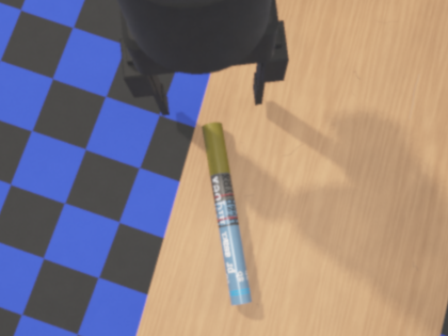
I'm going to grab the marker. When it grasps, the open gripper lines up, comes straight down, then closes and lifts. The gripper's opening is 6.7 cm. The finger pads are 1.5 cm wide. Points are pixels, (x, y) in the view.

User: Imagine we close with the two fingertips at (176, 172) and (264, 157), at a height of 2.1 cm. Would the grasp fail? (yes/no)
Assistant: yes
